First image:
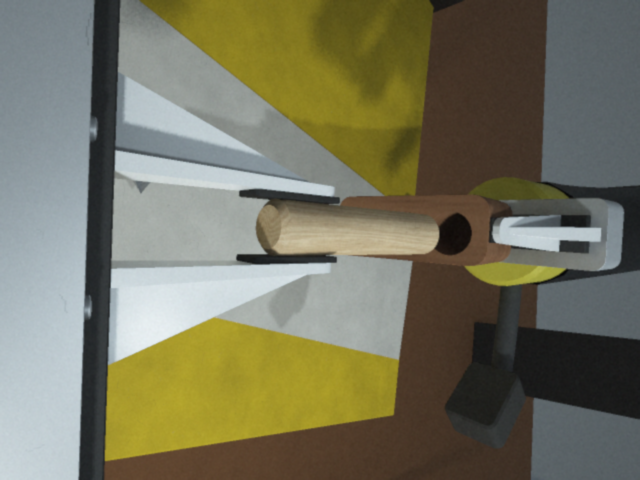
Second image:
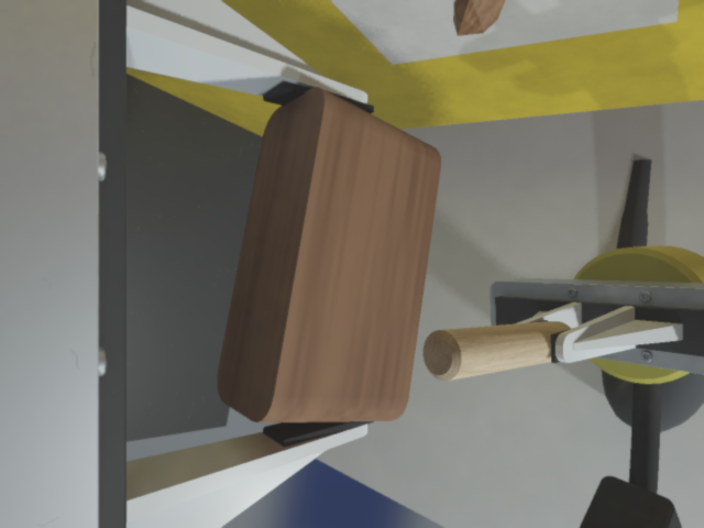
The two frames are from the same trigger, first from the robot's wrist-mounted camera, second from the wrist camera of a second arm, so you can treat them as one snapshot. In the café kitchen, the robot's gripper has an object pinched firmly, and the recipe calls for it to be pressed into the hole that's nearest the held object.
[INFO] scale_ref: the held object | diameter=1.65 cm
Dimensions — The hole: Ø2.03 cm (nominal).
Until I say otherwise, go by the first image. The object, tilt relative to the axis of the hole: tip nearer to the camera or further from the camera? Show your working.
If it were straight, the object would be seen about 24° from end-on
It's seen about 33° from end-on
Its rear end leans 33 - 24 = 9° further from the camera, so its tip points nearer to the camera
=> nearer
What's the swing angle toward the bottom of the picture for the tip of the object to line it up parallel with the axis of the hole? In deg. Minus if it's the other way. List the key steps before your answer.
Tip at (423, 234)
50 mm back along its center line: (339, 230)
If it were straight, that would be at (358, 232)
The difference has a component of 2.1 px toward the top of the picture
At about 3.07 px/mm, that's 2.1 / 3.07 = 0.7 mm
Its rear end leans asin(0.7 / 50) = 1° that way, so its tip points toward the bottom of the picture
=> -1
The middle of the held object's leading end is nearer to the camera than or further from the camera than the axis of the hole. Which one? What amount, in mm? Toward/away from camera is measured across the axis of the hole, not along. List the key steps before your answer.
The first image: tip at (423, 234), hole at (449, 233)
The second image: tip at (437, 355), hole at (379, 354)
Let g be the gap along the axis, d the offset away from the first image's camera, and s the offset downward in the first image
s ≈ 0.7 mm
In the first image it looks 10.1 mm out along the axis: 0.35 g + 0.94 d = 10.1
In the second image it looks 18.8 mm out along the axis: 0.75 g + 0.07 d + 0.66 s = 18.8
Solving: g = 24.3 mm, d = 1.7 mm
=> 1.7 mm further
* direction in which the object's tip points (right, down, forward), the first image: [0.73, 0.02, 0.68]
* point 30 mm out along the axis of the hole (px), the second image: (446, 361)
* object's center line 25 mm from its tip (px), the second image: (484, 349)
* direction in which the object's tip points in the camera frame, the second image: [-0.79, -0.04, -0.61]
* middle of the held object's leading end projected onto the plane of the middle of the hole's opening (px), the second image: (381, 349)
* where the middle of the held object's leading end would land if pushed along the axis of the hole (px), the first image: (446, 234)
